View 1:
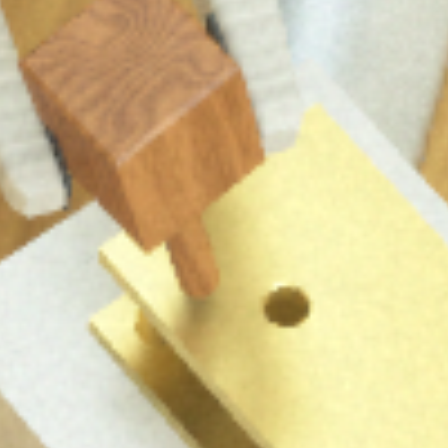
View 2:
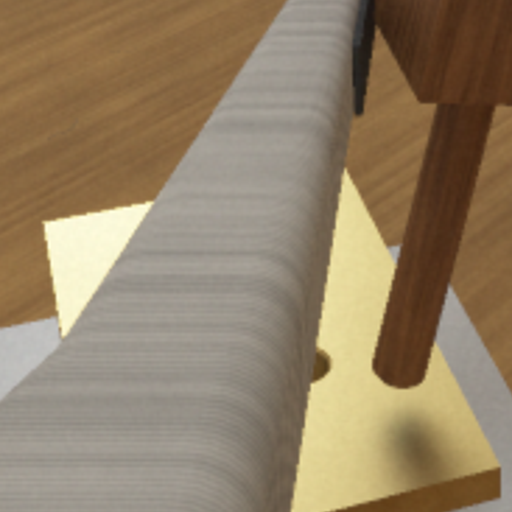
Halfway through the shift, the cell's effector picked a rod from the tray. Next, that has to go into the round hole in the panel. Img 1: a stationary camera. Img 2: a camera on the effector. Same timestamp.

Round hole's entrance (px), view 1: (286, 305)
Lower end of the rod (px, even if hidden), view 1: (199, 280)
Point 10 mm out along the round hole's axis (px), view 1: (297, 262)
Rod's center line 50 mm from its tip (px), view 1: (129, 68)
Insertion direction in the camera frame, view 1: [-0.04, 0.42, 0.91]
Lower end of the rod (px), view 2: (397, 373)
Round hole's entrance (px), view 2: (300, 365)
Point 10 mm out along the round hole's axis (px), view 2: (296, 264)
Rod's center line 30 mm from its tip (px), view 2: (478, 57)
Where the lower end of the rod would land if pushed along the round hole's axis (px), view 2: (398, 399)
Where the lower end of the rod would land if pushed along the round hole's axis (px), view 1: (197, 291)
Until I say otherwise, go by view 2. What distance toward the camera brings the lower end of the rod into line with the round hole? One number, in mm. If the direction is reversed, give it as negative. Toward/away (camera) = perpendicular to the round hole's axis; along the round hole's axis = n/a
-5.4
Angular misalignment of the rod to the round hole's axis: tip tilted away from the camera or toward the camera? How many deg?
Away, 2°
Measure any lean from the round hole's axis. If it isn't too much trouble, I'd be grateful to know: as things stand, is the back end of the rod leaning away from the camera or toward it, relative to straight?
Toward
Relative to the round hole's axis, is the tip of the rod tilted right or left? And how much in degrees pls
Left, 14°
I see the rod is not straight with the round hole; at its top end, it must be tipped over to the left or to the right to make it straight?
It must be tipped to the left.
